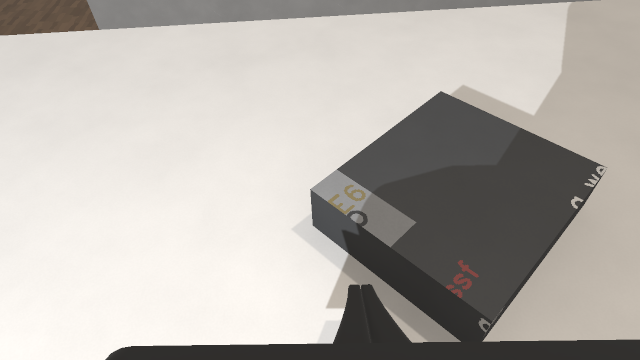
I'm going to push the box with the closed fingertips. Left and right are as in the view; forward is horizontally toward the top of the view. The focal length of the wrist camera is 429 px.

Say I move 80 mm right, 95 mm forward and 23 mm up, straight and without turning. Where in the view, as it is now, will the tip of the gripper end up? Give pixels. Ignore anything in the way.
(525, 87)

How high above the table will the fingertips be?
38 mm

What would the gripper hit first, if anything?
The box

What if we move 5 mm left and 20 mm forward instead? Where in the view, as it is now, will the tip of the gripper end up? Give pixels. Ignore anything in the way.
(344, 258)

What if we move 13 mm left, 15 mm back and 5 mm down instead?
(324, 357)

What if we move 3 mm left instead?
(351, 307)
